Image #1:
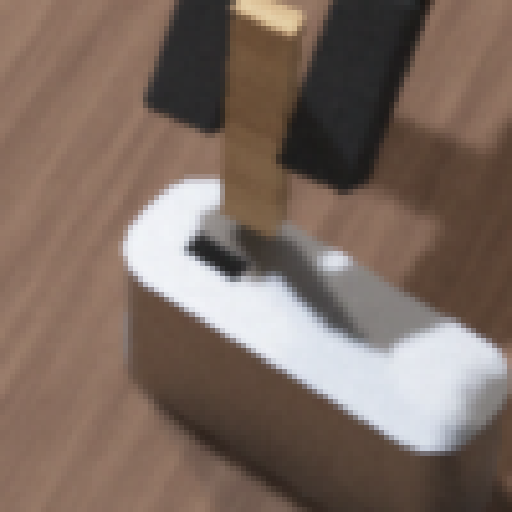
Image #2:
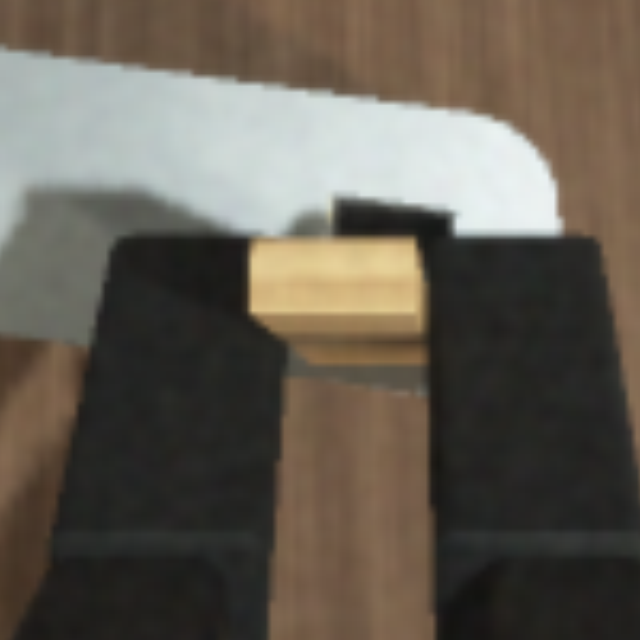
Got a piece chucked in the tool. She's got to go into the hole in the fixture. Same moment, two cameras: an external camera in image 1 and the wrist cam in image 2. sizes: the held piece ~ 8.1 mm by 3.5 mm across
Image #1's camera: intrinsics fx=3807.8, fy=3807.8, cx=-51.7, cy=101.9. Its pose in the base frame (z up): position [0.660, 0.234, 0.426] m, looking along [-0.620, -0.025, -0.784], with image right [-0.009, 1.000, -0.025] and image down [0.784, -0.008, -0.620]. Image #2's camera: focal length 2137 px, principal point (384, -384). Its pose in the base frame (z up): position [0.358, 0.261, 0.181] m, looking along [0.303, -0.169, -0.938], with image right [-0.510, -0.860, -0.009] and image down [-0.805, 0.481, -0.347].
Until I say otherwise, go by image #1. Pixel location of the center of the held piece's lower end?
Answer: (252, 216)

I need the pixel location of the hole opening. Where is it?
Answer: (217, 257)

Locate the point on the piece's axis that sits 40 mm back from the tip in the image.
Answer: (267, 32)

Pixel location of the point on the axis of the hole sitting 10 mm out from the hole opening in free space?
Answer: (220, 210)

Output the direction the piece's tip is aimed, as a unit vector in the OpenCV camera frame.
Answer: [0.02, 0.58, 0.81]

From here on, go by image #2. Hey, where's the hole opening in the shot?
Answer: (389, 233)

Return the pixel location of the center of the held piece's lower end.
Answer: (370, 336)

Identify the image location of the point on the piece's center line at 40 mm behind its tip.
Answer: (337, 283)

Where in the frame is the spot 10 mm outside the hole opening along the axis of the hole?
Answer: (388, 222)

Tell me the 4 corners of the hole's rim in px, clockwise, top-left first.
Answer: (334, 198), (451, 214), (445, 269), (326, 252)

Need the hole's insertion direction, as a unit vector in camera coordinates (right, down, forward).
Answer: [0.01, 0.35, 0.94]

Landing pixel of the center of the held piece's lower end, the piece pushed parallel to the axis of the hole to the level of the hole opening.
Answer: (371, 337)

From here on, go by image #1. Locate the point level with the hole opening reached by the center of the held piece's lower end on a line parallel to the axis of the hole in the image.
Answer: (251, 223)

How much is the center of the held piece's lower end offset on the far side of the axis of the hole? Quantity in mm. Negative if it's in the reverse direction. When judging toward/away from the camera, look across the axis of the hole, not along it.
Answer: 5.7

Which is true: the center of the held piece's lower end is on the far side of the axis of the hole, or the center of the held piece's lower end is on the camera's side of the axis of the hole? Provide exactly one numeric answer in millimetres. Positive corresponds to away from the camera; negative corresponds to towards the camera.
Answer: 5.7

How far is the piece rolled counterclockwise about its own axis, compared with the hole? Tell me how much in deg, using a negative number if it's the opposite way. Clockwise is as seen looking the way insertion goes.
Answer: 8

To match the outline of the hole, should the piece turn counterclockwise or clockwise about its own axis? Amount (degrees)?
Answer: clockwise, 8 degrees

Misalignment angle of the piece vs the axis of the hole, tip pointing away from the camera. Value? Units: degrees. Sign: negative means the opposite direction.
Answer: 3
